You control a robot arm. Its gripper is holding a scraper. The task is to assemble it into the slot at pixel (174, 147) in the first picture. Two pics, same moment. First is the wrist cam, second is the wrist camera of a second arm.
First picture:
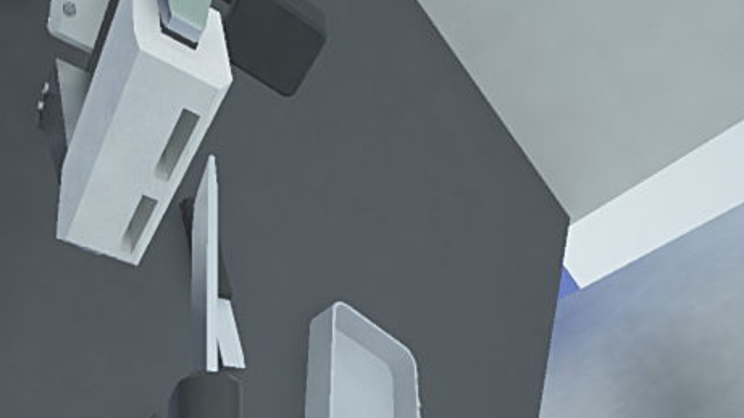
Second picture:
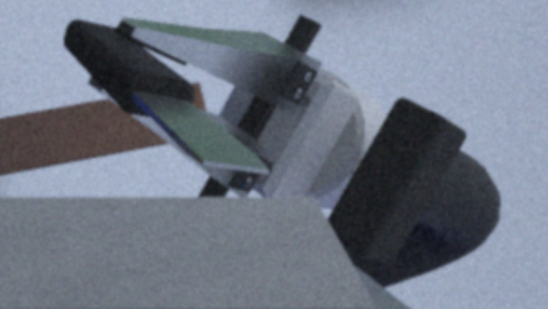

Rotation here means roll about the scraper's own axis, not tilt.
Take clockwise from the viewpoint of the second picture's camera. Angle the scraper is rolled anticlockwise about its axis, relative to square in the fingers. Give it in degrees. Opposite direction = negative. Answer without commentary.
14

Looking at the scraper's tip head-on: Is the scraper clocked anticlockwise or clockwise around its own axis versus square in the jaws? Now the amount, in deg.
Anticlockwise, 14 degrees

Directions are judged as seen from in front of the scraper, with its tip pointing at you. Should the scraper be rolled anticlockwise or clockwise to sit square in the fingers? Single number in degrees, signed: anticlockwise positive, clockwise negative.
-14

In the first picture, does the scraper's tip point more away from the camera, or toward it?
Away
